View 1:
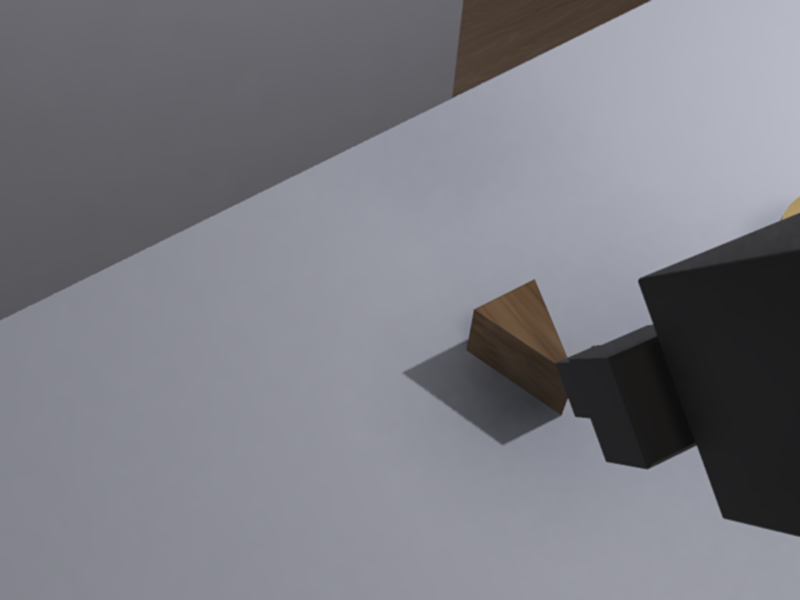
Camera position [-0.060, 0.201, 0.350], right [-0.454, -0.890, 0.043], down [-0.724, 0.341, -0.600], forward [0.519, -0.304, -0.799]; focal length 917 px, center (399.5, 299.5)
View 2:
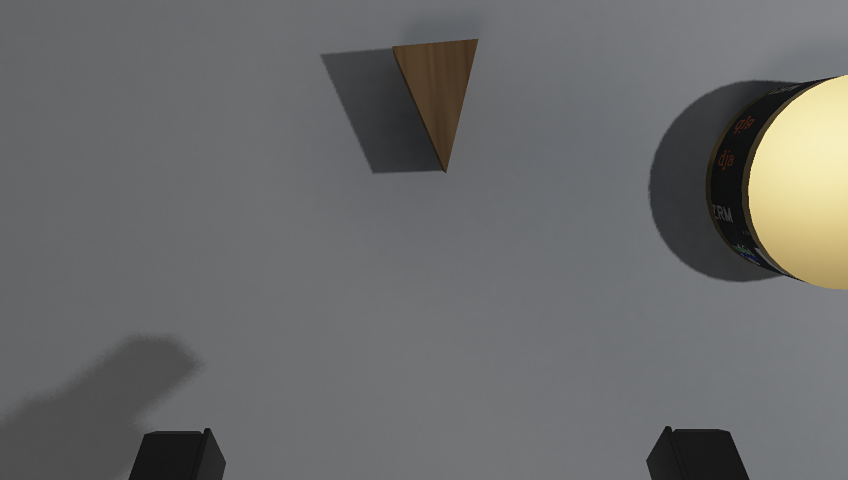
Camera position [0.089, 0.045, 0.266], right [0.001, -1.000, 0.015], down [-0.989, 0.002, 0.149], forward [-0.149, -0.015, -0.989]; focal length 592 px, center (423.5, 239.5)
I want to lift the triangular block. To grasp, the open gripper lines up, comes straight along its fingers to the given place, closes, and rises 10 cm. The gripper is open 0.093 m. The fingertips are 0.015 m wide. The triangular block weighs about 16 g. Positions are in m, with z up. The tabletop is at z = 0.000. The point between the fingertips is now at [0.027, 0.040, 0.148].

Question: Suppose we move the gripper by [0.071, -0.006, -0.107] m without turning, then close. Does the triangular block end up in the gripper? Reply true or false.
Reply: false

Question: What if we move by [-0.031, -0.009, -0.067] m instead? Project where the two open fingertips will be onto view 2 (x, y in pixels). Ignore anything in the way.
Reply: [316, 433] and [596, 432]

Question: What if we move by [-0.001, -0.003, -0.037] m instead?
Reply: [274, 382] and [611, 381]

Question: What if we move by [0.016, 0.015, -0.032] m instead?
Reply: [197, 329] and [552, 328]

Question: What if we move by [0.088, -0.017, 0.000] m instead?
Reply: [285, 9] and [769, 13]

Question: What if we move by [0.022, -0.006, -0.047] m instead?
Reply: [291, 293] and [615, 293]

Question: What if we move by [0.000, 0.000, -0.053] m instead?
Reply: [276, 358] and [584, 358]
